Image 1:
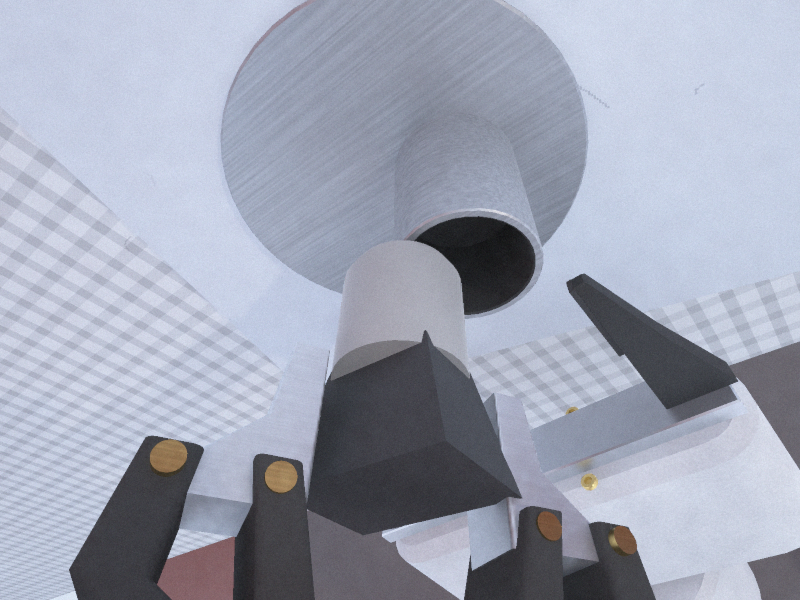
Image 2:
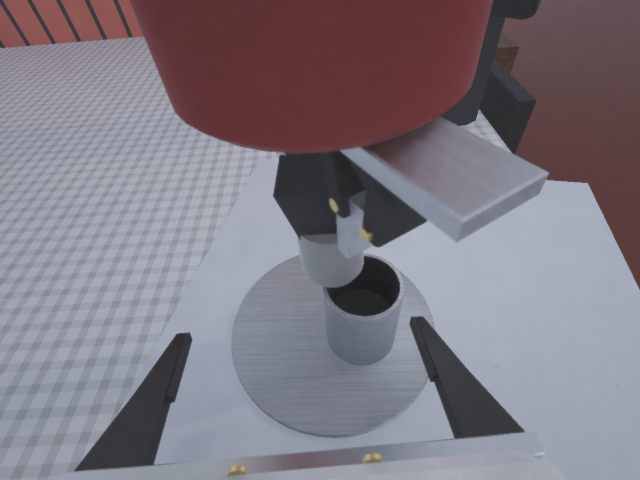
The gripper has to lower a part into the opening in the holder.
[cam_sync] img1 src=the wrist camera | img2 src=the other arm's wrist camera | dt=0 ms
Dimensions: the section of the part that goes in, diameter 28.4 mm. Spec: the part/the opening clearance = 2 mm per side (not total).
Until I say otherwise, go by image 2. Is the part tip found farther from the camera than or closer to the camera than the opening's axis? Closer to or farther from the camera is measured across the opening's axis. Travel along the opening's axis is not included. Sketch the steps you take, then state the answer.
Image 2: tip at (332, 266), opening at (362, 283)
Image 1: tip at (402, 278), opening at (467, 270)
Let g be the gap along the axis, d the offset away from image 2's camera, and s the offset to the right in image 2
s ≈ -13.8 mm
In image 2 it looks 7.3 mm out along the axis: 0.58 g + 0.81 d + 0.06 s = 7.3
In image 1 it looks -0.2 mm out along the axis: 0.69 g - 0.67 d - 0.28 s = -0.2
Solving: g = 2.3 mm, d = 8.4 mm
Answer: farther
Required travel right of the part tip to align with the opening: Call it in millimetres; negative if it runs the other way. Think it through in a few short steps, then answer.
Tip at (332, 266), opening at (362, 283)
Gap along the axis ≈ 2.2 mm
Pushed straight in, it lands at (333, 269)
Its miss has a component of 29.7 px left
Scale that way ≈ 2.16 px/mm
Offset = 29.7 / 2.16 = 13.7 mm
Answer: 13.7
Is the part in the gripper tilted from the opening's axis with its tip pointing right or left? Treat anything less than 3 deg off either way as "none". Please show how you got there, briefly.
Tip at (332, 266)
30 mm back along its center line: (329, 220)
If it were straight, that would be at (330, 220)
The difference has a component of 1.3 px left
At about 2.46 px/mm, that's 1.3 / 2.46 = 0.5 mm
Its rear end leans asin(0.5 / 30) = 1° that way, so its tip points right
Answer: none
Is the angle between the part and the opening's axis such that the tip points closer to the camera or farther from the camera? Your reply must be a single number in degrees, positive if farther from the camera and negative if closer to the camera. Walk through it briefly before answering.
Tip at (332, 266)
30 mm back along its center line: (329, 220)
If it were straight, that would be at (330, 220)
The difference has a component of 0.2 px farther from the camera
At about 1.72 px/mm, that's 0.2 / 1.72 = 0.1 mm
Its rear end leans asin(0.1 / 30) = 0° that way
Answer: 0
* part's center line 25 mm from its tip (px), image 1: (400, 360)
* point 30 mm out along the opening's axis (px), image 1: (480, 369)
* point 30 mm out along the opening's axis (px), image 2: (365, 239)
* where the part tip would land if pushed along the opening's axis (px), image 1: (402, 272)
